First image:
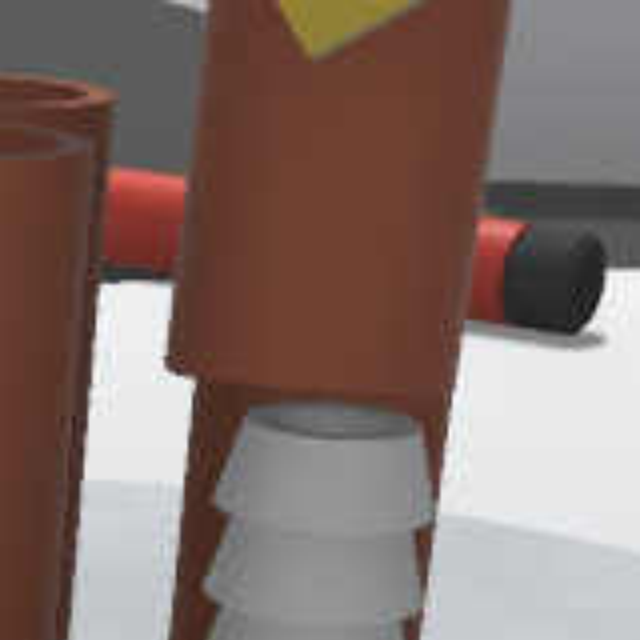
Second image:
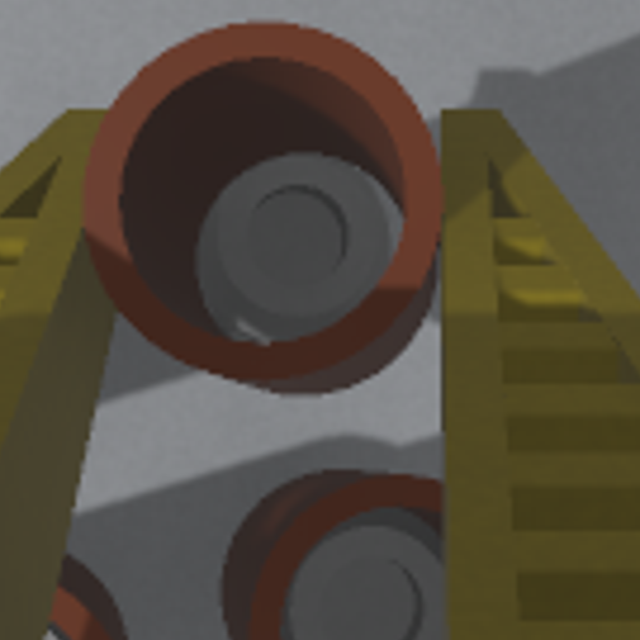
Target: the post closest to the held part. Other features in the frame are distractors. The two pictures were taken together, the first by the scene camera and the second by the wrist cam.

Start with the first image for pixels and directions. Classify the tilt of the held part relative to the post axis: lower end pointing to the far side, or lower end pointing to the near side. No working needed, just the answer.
near side

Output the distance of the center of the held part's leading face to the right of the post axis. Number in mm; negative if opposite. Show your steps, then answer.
Lower end at (307, 383), post at (333, 420)
Gap along the axis ≈ 2.3 mm
Pushed straight on, it lands at (303, 418)
Its miss has a component of 29.6 px left
Scale that way ≈ 15.72 px/mm
Offset = 29.6 / 15.72 = 1.9 mm
Answer: -1.9
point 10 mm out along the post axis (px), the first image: (351, 264)
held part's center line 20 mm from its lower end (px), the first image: (351, 59)
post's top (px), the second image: (298, 235)
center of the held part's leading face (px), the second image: (303, 260)
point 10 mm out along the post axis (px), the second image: (309, 222)
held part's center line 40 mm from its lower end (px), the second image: (262, 198)
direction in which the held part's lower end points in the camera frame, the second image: [0.00, 0.17, 0.99]
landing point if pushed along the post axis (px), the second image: (301, 262)

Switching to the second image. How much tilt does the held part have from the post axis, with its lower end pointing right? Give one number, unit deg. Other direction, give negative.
8

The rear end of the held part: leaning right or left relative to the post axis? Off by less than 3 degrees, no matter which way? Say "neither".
left
